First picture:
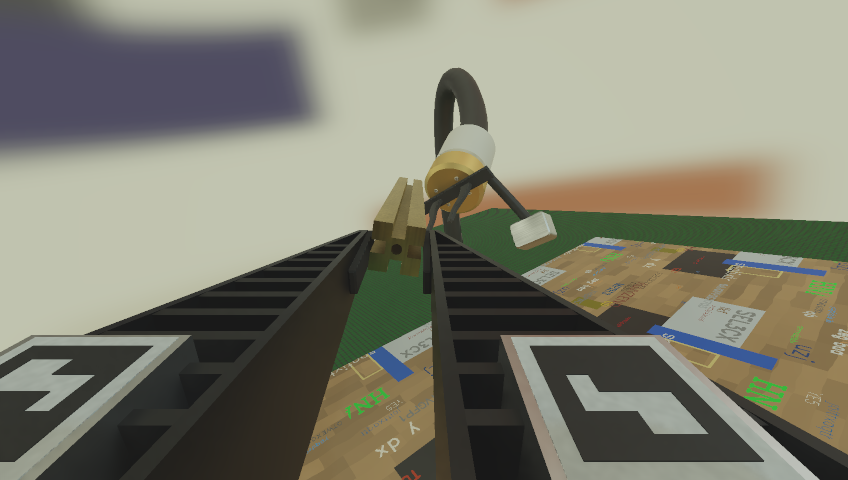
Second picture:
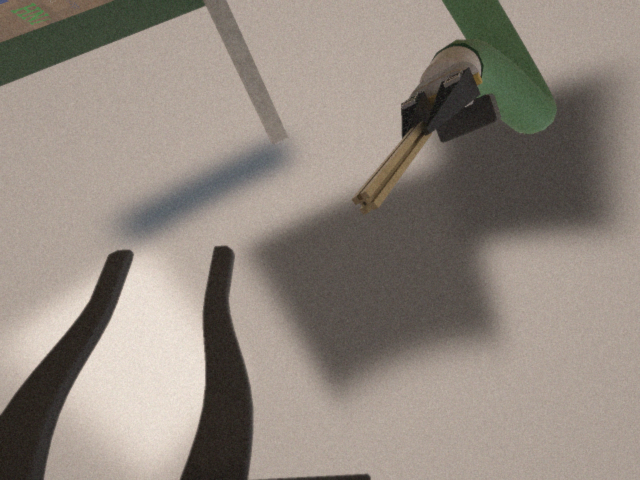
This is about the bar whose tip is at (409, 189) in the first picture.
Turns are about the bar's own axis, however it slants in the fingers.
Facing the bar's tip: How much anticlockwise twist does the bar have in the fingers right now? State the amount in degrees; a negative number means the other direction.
9
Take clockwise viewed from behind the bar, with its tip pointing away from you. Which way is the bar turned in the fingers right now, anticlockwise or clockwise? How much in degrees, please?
clockwise, 9°
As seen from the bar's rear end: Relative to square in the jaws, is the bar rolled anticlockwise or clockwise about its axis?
clockwise
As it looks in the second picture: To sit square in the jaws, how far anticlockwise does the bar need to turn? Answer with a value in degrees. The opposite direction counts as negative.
-9
